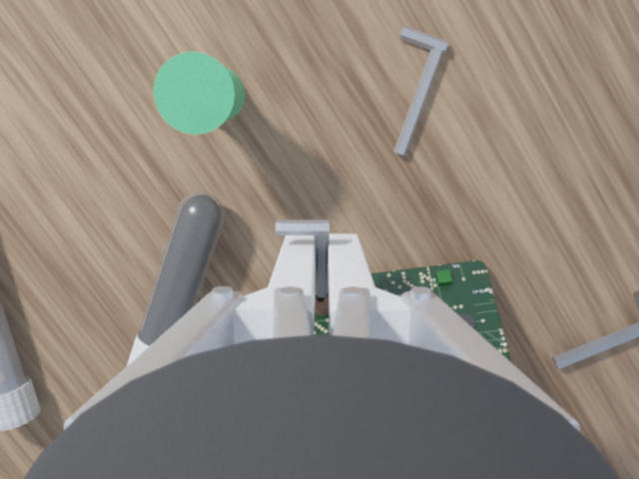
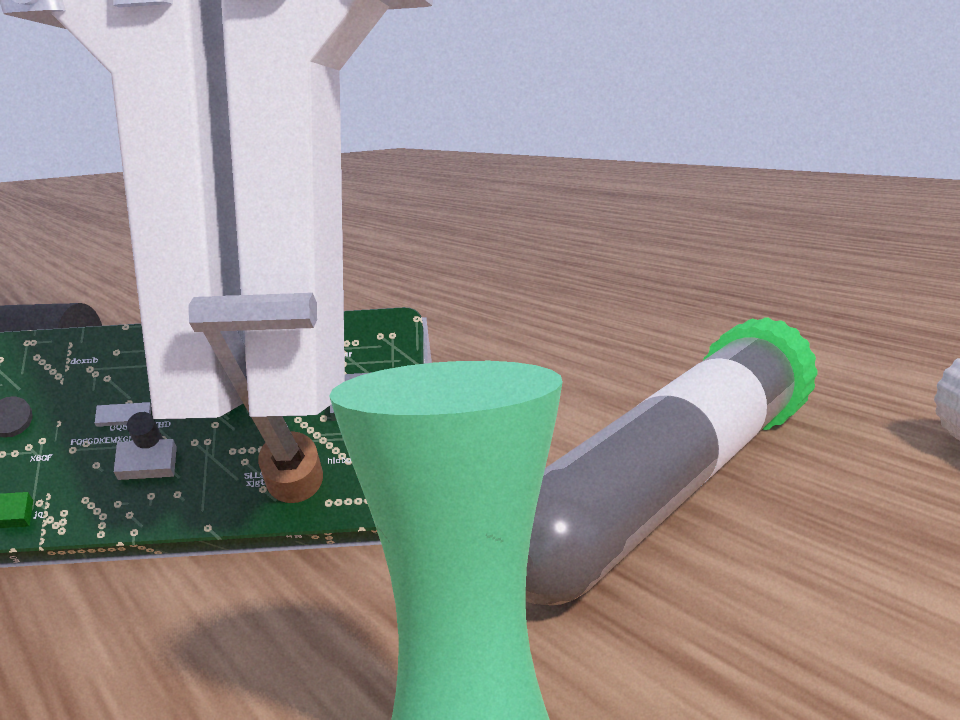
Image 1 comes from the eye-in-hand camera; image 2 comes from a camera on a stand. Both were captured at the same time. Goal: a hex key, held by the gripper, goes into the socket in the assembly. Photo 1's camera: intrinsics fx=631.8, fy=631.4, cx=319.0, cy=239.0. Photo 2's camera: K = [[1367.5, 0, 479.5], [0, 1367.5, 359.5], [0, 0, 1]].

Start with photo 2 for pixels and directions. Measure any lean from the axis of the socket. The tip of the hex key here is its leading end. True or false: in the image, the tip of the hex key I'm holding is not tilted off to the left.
True
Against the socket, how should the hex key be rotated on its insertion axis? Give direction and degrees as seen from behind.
Anticlockwise 5°
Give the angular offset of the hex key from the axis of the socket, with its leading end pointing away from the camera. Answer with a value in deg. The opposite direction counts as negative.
1
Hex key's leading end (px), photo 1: (321, 292)
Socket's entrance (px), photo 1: (322, 295)
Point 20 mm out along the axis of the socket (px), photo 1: (316, 267)
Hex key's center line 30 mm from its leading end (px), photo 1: (321, 242)
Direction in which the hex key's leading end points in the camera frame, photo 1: [0.00, 0.56, 0.83]
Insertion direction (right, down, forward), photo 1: [0.09, 0.52, 0.85]
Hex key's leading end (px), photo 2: (285, 449)
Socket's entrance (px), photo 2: (287, 456)
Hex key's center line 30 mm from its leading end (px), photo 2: (227, 343)
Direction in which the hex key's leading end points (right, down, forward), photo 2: [0.13, 0.51, 0.85]
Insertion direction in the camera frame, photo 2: [0.04, 0.56, 0.83]
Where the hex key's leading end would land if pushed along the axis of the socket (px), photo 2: (287, 456)
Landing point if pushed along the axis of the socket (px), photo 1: (322, 295)
